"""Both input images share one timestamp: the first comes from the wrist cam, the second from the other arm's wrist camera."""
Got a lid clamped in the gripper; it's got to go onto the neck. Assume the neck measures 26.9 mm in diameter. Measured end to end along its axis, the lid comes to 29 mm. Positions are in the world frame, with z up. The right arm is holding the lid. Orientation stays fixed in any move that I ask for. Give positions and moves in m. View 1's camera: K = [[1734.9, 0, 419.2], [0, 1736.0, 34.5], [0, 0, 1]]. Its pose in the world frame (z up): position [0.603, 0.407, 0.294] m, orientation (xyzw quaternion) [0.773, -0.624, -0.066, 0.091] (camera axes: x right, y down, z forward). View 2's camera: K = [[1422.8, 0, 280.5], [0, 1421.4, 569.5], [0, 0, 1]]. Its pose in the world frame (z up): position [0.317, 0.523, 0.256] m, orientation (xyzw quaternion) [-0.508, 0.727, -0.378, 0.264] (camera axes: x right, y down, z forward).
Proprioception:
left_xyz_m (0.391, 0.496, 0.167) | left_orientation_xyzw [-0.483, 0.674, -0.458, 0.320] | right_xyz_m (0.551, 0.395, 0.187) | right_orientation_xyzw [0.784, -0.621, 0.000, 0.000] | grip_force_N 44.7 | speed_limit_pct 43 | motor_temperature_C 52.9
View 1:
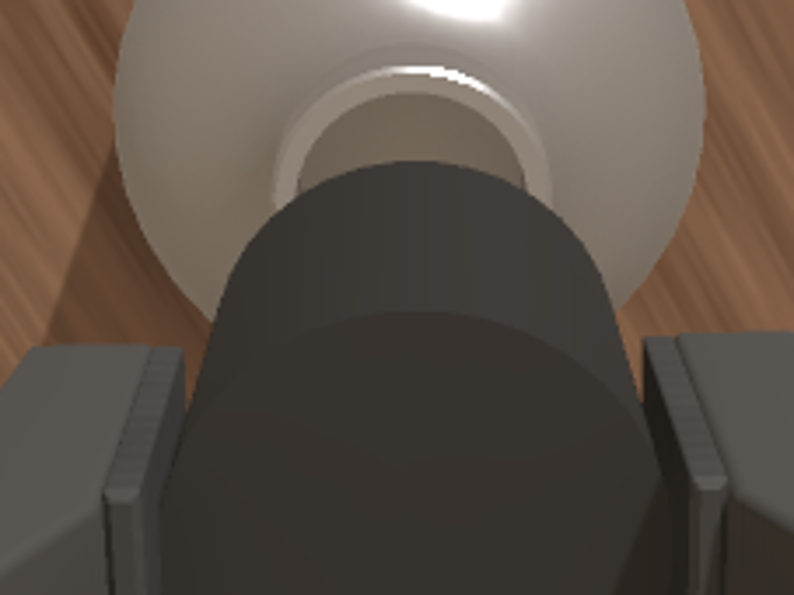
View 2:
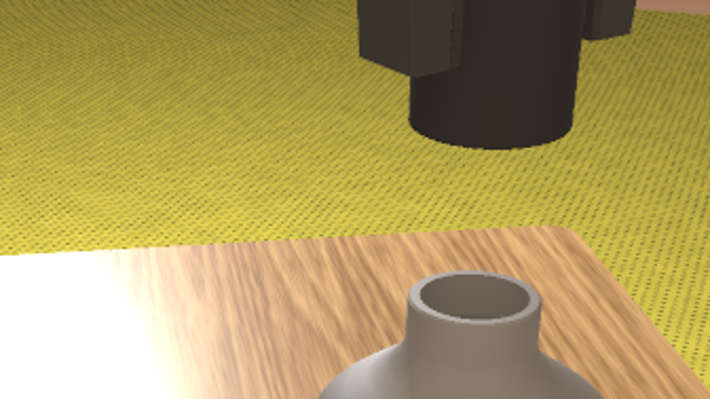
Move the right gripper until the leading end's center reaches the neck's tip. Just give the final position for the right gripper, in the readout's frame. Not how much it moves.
(0.551, 0.395, 0.152)
